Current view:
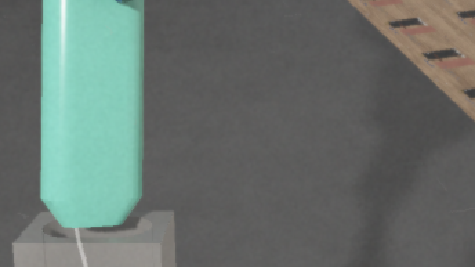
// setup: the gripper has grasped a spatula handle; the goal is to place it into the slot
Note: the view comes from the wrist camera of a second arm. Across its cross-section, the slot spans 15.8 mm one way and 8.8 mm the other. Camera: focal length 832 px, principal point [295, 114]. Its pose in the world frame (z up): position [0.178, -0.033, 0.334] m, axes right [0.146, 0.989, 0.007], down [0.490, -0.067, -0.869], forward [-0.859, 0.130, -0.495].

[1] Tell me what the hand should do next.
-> Swing the spatula handle's tail end 3.6° to the left and 12.4° nearer to the camera, pivoting on its leading end. Turn it 30.6° clockwise, as seen from its tail end. Move the spatula handle 0.7 mm to the right and 1.8 mm further from the camera. Then guide it straight in.

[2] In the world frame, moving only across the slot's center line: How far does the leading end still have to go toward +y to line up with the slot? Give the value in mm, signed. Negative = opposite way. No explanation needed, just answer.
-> 0.5

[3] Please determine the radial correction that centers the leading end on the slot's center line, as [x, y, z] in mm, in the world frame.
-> [-1.7, 0.5, -0.6]

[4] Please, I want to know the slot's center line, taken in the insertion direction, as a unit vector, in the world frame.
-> [0.29, -0.04, -0.96]
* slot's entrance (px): [97, 226]
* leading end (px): [92, 225]
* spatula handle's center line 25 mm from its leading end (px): [93, 50]
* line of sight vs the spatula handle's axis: 82.9°
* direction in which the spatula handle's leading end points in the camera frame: [-0.01, 1.00, -0.01]

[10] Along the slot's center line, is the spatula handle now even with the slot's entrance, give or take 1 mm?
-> yes
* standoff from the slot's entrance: 0.9 mm
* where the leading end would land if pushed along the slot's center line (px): [92, 231]
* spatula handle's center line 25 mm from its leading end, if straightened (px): [82, 52]
